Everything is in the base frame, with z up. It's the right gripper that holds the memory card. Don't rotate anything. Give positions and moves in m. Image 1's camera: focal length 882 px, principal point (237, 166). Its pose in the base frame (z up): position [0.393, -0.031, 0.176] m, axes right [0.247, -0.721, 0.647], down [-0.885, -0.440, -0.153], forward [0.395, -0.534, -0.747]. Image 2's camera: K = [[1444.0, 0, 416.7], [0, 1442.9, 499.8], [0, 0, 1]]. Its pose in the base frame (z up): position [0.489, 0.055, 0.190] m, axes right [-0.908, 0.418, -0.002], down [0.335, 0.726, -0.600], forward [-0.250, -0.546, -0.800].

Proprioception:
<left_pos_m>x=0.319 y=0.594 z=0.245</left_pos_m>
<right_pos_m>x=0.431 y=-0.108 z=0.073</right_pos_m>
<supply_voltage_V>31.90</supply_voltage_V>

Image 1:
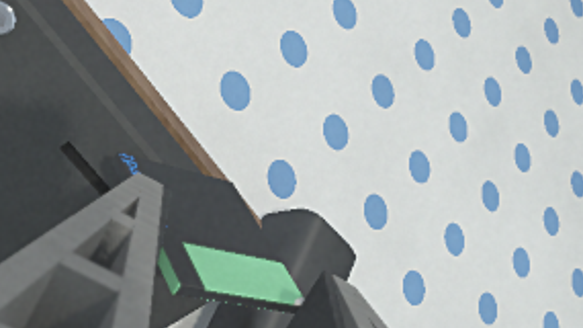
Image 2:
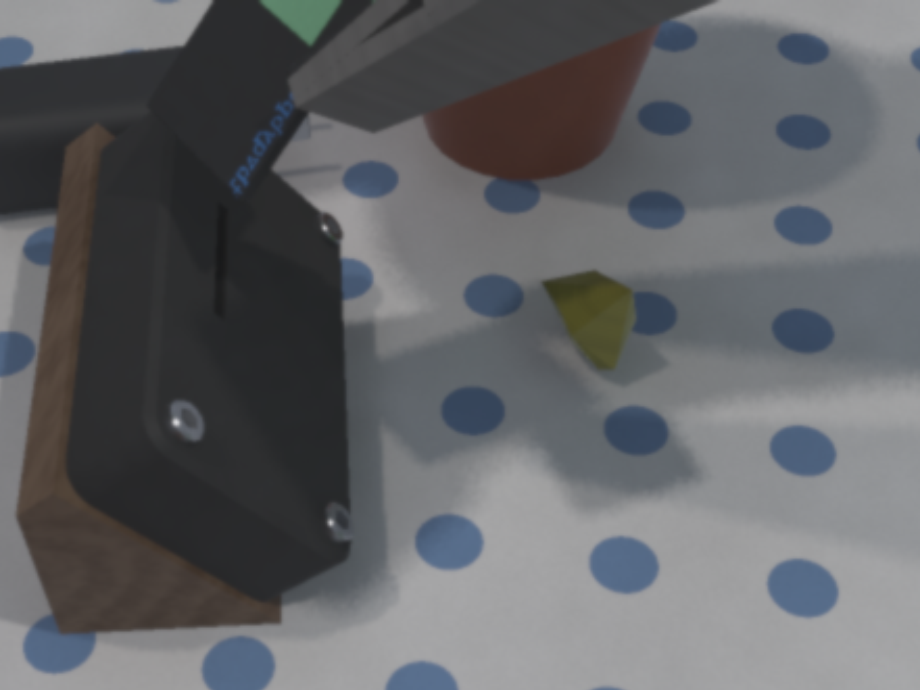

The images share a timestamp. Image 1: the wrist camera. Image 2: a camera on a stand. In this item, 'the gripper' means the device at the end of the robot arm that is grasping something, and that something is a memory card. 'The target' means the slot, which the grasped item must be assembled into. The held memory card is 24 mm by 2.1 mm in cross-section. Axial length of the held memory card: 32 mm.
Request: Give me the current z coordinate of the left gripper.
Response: 0.245

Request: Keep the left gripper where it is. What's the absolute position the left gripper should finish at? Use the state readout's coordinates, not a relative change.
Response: x=0.319 y=0.594 z=0.245
